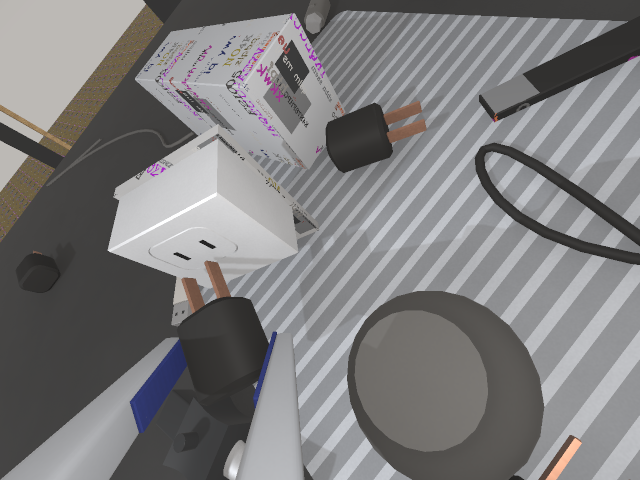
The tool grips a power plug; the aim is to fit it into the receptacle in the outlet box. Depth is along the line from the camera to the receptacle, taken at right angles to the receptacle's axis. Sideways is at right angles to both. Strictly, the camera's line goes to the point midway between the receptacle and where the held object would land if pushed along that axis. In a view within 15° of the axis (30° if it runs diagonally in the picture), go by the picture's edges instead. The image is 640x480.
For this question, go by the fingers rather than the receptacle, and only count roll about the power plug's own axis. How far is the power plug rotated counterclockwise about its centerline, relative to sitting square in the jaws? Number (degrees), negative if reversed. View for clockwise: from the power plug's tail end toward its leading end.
22
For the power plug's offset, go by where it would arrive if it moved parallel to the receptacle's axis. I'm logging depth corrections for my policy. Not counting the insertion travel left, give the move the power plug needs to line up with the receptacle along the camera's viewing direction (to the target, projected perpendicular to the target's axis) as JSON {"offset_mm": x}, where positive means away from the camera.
{"offset_mm": -11.5}
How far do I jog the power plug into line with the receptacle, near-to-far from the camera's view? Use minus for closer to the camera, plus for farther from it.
-11.5 mm
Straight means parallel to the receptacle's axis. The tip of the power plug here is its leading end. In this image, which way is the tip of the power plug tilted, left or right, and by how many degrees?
Left, 19 degrees
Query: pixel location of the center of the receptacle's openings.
[194, 250]
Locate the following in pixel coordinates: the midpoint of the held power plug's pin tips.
[199, 270]
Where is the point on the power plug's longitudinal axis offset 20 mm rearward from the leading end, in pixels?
[215, 315]
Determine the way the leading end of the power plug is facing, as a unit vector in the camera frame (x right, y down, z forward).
[-0.45, -0.82, 0.36]
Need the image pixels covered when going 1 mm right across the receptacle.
2.9
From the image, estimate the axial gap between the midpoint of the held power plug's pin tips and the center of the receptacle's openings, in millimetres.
2.3
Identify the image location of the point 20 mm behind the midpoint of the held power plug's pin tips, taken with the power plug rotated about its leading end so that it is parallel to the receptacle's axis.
[196, 318]
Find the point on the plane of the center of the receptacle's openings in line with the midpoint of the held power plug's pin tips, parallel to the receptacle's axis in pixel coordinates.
[199, 265]
